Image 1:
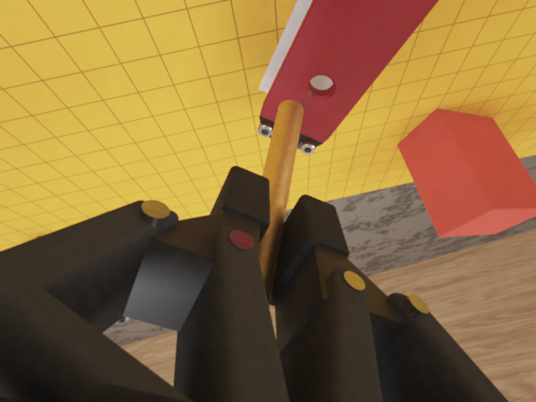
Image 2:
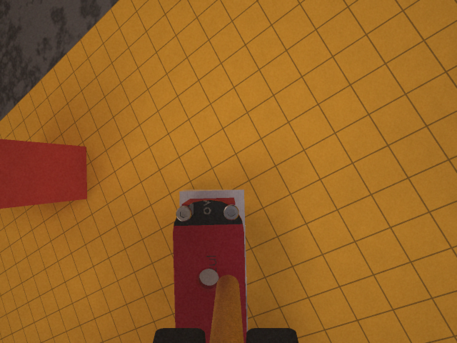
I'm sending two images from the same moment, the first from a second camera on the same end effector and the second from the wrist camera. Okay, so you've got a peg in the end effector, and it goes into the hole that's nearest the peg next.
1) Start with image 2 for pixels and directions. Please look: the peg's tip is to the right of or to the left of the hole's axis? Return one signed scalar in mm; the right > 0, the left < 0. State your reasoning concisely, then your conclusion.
Tip at (227, 286), hole at (208, 279)
Gap along the axis ≈ 15.3 mm
Pushed straight in, it lands at (227, 272)
Its miss has a component of 18.6 px to the right
Scale that way ≈ 2.23 px/mm
Offset = 18.6 / 2.23 = 8.3 mm
Answer: 8.3
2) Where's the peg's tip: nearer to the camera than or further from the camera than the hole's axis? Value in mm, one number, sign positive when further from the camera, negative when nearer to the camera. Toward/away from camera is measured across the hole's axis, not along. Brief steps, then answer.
Image 2: tip at (227, 286), hole at (208, 279)
Image 1: tip at (290, 110), hole at (320, 87)
Let g be the gap along the axis, d the offset away from image 2's camera, and s the offset to the right in image 2
s ≈ 8.3 mm
In image 2 it looks 1.0 mm out along the axis: 0.36 g + 0.93 d - 0.08 s = 1.0
In image 1 it looks 8.5 mm out along the axis: 0.58 g - 0.71 d - 0.39 s = 8.5
Solving: g = 15.2 mm, d = -4.1 mm
Answer: -4.1
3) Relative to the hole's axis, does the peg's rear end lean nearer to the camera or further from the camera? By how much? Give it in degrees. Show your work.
If it were straight, the peg would be seen about 22° from end-on
It's seen about 21° from end-on
Its rear end leans 22 - 21 = 1° nearer to the camera, so its tip points further from the camera
Answer: 1° nearer
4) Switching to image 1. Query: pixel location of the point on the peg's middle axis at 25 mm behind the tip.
(279, 163)
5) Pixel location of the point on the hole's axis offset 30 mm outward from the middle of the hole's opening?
(312, 144)
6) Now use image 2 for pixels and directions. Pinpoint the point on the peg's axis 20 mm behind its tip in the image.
(227, 310)
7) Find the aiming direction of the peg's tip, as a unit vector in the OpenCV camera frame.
[0.01, 0.01, 1.00]
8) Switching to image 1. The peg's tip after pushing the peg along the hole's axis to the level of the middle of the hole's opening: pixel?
(296, 84)
